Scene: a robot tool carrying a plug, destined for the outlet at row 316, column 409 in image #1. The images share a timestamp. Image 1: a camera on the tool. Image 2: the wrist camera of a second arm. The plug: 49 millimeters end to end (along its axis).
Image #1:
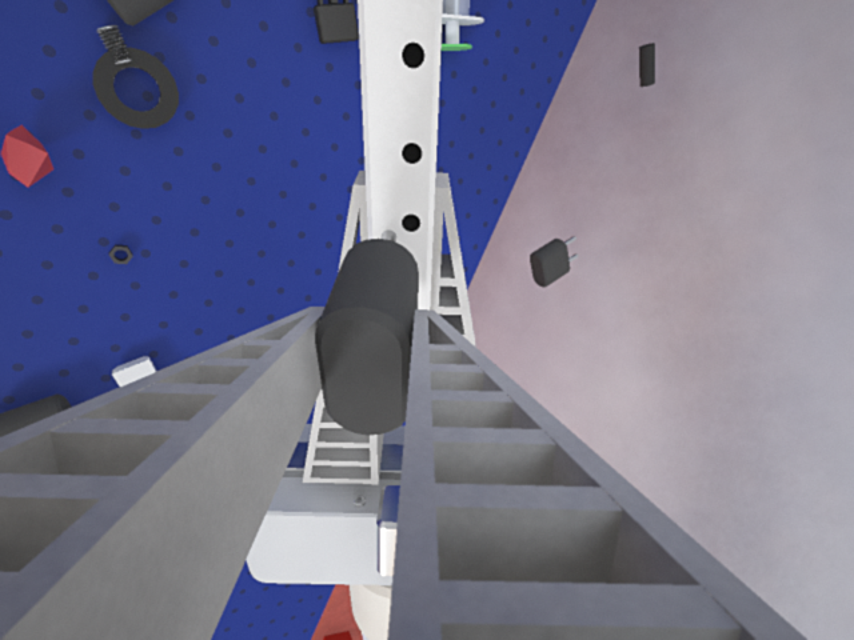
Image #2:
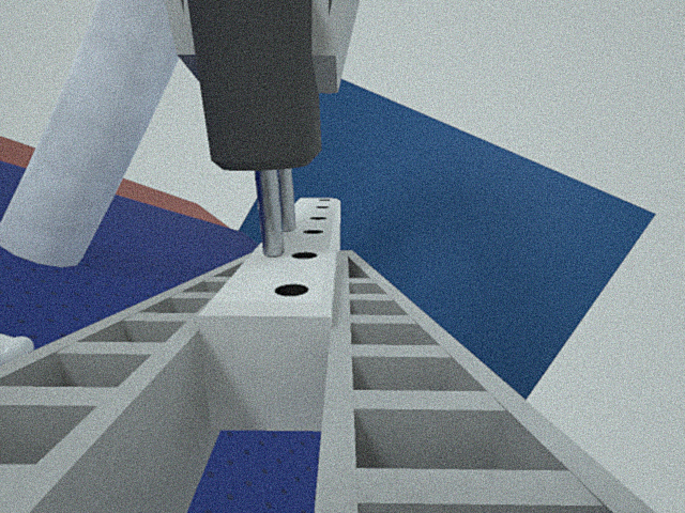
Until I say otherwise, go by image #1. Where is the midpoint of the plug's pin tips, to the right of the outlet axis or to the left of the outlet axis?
Left
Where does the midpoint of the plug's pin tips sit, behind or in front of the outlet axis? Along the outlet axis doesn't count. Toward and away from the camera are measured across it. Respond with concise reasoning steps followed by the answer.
Image #1: tip at (389, 265), outlet at (409, 316)
Image #2: tip at (281, 241), outlet at (298, 270)
Let g be the gap along the axis, d the offset away from image #1's camera, and s the offset to the right in image #1
s ≈ -7.7 mm
In image #1 it looks -14.7 mm out along the axis: 0.56 g + 0.83 d + 0.04 s = -14.7
In image #2 it looks 6.8 mm out along the axis: 0.95 g - 0.31 d - 0.07 s = 6.8
Solving: g = 0.8 mm, d = -17.9 mm
Answer: In front
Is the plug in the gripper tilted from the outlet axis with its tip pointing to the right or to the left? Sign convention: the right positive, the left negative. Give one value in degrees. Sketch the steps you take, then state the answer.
Tip at (389, 265)
30 mm back along its center line: (376, 327)
If it were straight, that would be at (381, 322)
The difference has a component of 4.7 px to the left
At about 4.15 px/mm, that's 4.7 / 4.15 = 1.1 mm
Its tail end leans asin(1.1 / 30) = 2° that way, so its tip points to the right
Answer: 2
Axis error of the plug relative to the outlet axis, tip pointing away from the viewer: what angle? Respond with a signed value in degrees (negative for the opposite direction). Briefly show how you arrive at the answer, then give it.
If it were straight, the plug would be seen about 28° from end-on
It's seen about 31° from end-on
Its tail end leans 31 - 28 = 3° away from the viewer, so its tip points toward the viewer
Answer: -3
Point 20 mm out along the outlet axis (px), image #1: (407, 355)
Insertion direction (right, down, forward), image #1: [0.00, -0.56, 0.83]
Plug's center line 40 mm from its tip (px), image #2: (263, 42)
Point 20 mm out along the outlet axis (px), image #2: (295, 155)
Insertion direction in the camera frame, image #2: [-0.01, 0.96, 0.29]
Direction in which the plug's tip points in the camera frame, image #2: [0.03, 0.94, 0.33]
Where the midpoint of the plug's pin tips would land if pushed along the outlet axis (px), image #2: (281, 244)
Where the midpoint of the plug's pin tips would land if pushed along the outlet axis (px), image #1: (390, 264)
